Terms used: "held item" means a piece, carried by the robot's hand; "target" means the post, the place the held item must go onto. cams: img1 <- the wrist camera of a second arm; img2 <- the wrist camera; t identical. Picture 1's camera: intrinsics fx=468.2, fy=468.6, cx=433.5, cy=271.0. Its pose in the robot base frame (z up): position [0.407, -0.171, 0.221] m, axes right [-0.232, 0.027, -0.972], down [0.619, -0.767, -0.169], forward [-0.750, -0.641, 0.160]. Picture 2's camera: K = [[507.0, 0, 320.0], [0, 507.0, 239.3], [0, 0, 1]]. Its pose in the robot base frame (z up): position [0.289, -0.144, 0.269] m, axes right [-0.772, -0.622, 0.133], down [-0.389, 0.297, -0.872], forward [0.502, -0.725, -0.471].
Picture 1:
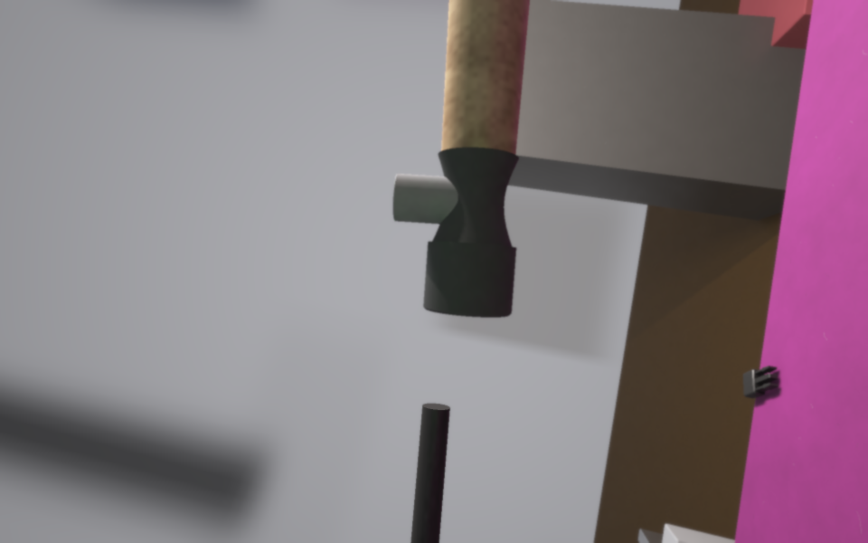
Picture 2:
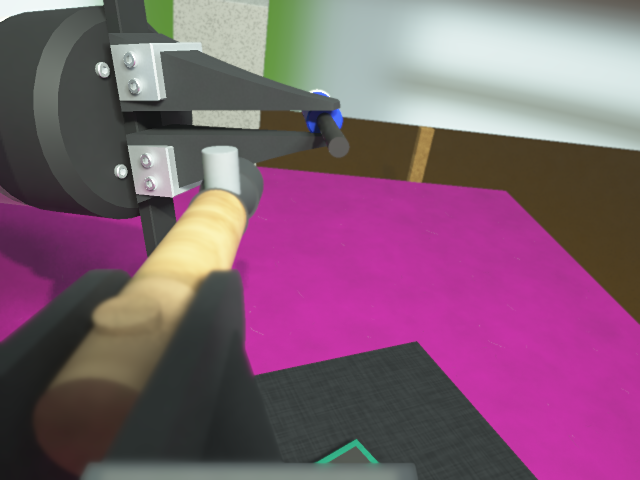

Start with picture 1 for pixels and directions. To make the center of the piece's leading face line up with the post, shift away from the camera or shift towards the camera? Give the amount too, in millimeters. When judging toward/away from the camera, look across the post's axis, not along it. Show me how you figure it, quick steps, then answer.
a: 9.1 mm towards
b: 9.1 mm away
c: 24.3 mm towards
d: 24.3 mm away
Picture 1: leading end at (467, 311), post at (436, 406)
Picture 2: leading end at (236, 183), post at (338, 147)
Let g be the gap along the axis, d the offset away from picture 1's camera, and s the offset to the right in picture 1
s ≈ 3.6 mm
In picture 1 it looks 12.6 mm out along the axis: 0.98 g + 0.21 d = 12.6
In picture 2 it looks -22.9 mm across the axis (right is positive): 0.87 d - 0.5 s = -22.9
Solving: g = 18.1 mm, d = -24.3 mm
=> d

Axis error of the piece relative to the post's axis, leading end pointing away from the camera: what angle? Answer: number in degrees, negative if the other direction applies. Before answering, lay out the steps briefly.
If it were straight, the piece would be seen about 89° from end-on
It's seen about 84° from end-on
Its rear end leans 89 - 84 = 5° towards the camera, so its leading end points away from the camera
=> +5

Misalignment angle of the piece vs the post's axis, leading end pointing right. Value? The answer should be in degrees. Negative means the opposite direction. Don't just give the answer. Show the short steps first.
Leading end at (467, 311)
30 mm back along its center line: (483, 87)
If it were straight, that would be at (484, 96)
The difference has a component of 2.3 px left
At about 7.35 px/mm, that's 2.3 / 7.35 = 0.3 mm
Its rear end leans asin(0.3 / 30) = 1° that way, so its leading end points right
=> +1
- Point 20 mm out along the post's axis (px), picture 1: (445, 298)
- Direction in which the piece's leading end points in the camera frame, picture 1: [-0.07, 1.00, 0.03]
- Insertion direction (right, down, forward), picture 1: [-0.08, 0.99, -0.06]
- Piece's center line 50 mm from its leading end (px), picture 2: (173, 299)
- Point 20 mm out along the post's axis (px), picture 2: (350, 168)
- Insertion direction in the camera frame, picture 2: [-0.09, -0.40, 0.91]
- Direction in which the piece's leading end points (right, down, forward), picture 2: [0.00, -0.39, 0.92]
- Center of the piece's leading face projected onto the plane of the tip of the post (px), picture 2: (240, 161)
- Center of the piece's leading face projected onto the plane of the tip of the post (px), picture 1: (456, 449)

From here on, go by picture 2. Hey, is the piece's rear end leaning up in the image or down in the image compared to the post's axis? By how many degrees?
Up, 1°
